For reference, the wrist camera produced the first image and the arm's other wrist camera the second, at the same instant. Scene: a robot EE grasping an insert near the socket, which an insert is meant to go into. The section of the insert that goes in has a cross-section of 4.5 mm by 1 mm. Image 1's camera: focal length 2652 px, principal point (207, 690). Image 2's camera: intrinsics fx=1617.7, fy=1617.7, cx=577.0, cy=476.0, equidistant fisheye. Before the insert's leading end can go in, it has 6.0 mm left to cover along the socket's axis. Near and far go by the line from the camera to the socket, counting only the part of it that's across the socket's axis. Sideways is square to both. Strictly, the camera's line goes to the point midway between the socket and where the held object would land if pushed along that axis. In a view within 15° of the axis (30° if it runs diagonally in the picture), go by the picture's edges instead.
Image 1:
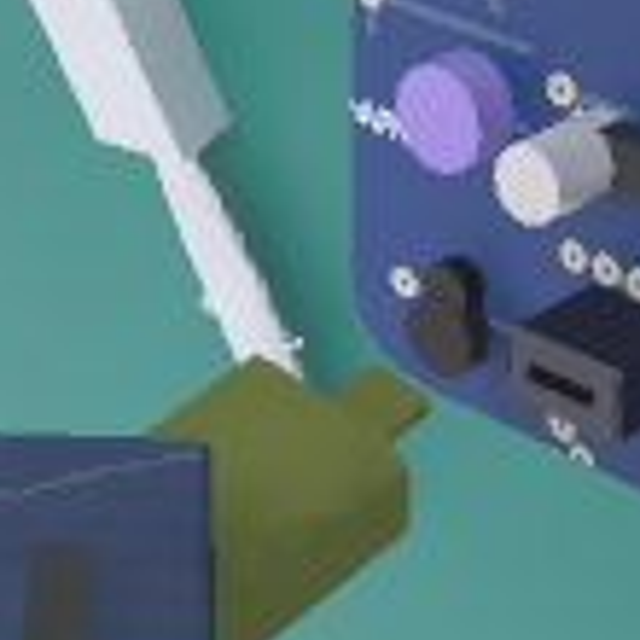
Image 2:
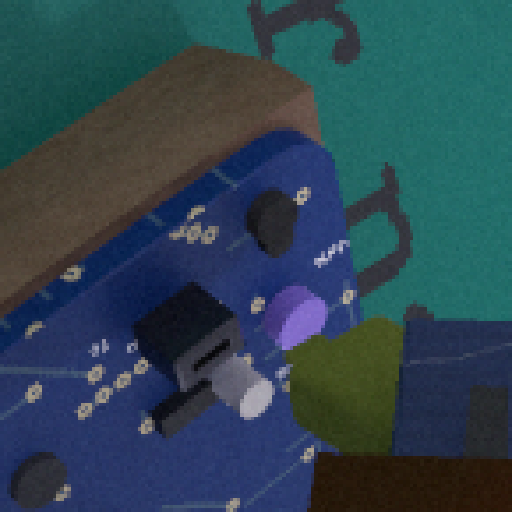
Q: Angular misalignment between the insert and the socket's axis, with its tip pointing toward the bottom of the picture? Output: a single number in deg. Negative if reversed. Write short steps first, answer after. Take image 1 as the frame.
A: Tip at (404, 385)
10 mm back along its center line: (283, 478)
If it were straight, that would be at (282, 450)
The difference has a component of 24.8 px toward the bottom of the picture
At about 17.77 px/mm, that's 24.8 / 17.77 = 1.4 mm
Its tail end leans asin(1.4 / 10) = 8° that way, so its tip points toward the top of the picture
=> -8
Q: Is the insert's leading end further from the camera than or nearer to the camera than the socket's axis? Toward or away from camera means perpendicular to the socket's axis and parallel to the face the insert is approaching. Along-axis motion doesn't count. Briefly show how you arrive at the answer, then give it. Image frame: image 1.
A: Image 1: tip at (404, 385), socket at (560, 387)
Image 2: tip at (300, 346), socket at (212, 355)
Let g be the gap along the axis, d the offset away from image 1's camera, and s the offset downward in image 1
s ≈ -4.4 mm
In image 1 it looks 7.8 mm out along the axis: 0.73 g + 0.68 d + 0.01 s = 7.8
In image 2 it looks 6.3 mm out along the axis: 0.8 g - 0.21 d - 0.57 s = 6.3
Solving: g = 6.1 mm, d = 5.0 mm
=> further
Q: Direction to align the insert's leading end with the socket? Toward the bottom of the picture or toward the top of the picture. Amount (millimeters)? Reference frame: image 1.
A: 4.4 mm down
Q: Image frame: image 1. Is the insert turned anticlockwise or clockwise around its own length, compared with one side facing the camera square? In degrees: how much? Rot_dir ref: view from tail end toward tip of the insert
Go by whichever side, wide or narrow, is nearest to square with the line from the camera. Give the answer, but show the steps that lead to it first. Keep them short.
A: Across its tip, its midline runs from (375, 367) to (433, 404)
Square to the camera, that would run from (380, 354) to (427, 416)
So it's rolled about 34° anticlockwise
=> 34° anticlockwise
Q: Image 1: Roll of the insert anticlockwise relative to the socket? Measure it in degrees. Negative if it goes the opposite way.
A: -9
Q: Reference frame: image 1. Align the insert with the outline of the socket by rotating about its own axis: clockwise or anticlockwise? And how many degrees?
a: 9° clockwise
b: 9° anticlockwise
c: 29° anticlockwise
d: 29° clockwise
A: b
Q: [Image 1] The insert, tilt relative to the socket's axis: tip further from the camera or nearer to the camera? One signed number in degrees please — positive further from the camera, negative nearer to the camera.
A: -8
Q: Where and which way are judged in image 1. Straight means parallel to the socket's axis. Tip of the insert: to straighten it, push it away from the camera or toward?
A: Away
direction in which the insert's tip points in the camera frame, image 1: [0.71, -0.57, 0.41]
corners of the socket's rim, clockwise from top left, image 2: (192, 365), (229, 337), (231, 345), (195, 373)
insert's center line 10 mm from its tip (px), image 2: (364, 384)
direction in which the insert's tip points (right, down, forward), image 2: [-0.72, -0.41, 0.56]
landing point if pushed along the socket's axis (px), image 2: (262, 316)
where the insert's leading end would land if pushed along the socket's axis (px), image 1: (473, 348)
